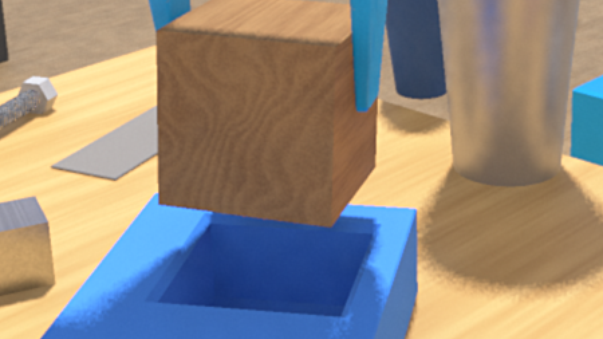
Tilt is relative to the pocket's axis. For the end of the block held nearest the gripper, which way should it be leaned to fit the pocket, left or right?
left
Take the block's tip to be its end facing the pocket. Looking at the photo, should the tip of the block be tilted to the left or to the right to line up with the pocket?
To the right.
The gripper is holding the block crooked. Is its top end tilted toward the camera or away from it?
away
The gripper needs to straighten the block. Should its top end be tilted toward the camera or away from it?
toward
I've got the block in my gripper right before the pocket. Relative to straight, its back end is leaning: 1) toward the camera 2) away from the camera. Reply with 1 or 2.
2
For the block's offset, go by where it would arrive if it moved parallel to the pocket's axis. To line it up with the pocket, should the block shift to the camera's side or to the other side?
the camera's side
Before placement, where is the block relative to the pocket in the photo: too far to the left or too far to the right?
It's too far to the right.
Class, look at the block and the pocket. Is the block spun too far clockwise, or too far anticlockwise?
clockwise
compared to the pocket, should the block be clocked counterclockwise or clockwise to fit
counterclockwise
